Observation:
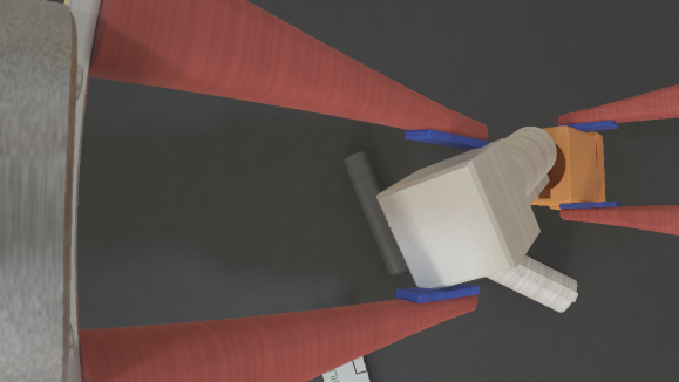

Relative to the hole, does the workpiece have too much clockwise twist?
No.
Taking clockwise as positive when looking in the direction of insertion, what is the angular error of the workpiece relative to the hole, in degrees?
-12°
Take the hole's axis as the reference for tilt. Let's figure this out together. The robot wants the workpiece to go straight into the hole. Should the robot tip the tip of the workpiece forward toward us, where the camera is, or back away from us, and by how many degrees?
Forward toward us, 21 degrees.
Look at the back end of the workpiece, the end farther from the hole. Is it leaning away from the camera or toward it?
Toward it
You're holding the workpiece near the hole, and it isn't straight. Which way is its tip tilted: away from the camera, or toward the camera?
away
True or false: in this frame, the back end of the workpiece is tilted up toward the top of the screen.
False
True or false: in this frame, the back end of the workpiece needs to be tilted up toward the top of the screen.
True
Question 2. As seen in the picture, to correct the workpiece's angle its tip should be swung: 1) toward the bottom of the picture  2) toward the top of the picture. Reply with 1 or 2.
1
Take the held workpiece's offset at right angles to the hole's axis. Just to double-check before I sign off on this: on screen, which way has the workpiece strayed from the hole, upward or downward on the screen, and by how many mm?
Upward, 4.8 mm
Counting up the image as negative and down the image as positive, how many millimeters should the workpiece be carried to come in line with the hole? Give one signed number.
+4.8 mm
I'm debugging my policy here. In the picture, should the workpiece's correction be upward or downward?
Downward
